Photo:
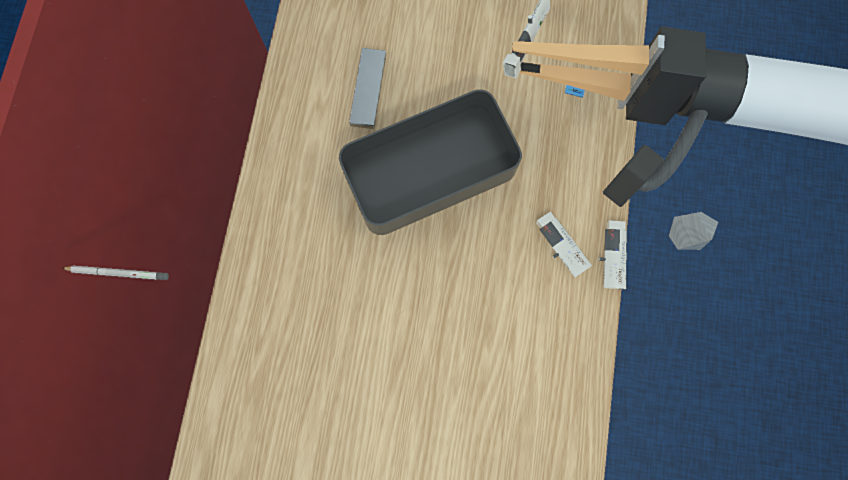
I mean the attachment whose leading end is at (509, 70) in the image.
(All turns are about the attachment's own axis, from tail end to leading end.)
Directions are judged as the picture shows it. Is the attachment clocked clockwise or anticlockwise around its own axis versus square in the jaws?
Anticlockwise

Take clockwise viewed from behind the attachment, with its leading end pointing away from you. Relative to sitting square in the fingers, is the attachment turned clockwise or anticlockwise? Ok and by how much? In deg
14° clockwise

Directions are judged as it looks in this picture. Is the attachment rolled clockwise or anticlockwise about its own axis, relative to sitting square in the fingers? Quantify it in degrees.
14° anticlockwise
